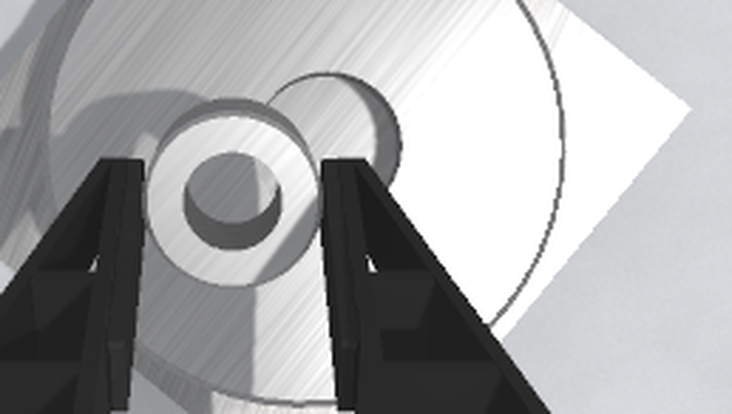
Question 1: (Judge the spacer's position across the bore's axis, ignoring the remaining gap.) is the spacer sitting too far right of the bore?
no
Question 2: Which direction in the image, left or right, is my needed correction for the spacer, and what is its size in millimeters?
Right, 14.6 mm
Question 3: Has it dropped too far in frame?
Yes
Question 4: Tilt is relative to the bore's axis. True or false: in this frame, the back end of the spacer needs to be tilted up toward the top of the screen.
True
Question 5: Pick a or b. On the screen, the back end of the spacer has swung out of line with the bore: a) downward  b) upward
a
